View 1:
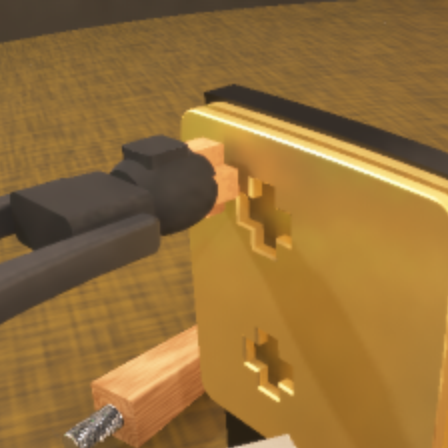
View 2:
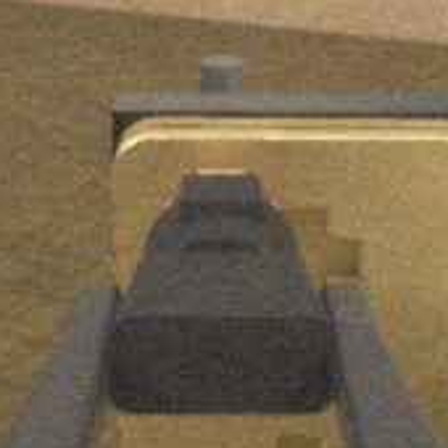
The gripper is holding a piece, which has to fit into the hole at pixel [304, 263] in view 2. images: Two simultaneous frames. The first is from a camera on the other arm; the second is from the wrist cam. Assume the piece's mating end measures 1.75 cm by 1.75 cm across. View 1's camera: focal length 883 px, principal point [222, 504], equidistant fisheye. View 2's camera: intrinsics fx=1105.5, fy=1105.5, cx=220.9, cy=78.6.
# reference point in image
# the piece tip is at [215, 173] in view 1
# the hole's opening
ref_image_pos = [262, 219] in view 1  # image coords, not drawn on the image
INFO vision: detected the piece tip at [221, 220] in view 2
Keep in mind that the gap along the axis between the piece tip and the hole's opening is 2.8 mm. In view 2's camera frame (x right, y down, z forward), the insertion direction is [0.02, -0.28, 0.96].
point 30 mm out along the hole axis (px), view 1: [158, 260]
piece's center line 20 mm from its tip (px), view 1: [147, 195]
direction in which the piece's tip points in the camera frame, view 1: [0.77, -0.44, 0.47]
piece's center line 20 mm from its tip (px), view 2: [221, 271]
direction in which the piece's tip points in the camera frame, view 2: [0.00, -0.23, 0.97]
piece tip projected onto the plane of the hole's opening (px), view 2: [221, 213]
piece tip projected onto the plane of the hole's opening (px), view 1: [224, 170]

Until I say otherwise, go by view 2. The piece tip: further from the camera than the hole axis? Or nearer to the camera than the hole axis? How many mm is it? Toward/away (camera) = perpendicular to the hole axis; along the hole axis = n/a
9 mm nearer

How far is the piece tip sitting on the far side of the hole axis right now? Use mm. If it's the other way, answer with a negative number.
-9

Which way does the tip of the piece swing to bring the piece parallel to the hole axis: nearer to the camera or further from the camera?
nearer

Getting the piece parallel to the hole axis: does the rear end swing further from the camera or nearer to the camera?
further

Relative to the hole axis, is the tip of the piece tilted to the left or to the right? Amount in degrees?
1° left

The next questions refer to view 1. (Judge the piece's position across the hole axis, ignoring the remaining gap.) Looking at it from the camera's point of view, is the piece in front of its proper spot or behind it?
behind

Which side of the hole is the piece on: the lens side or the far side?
the far side
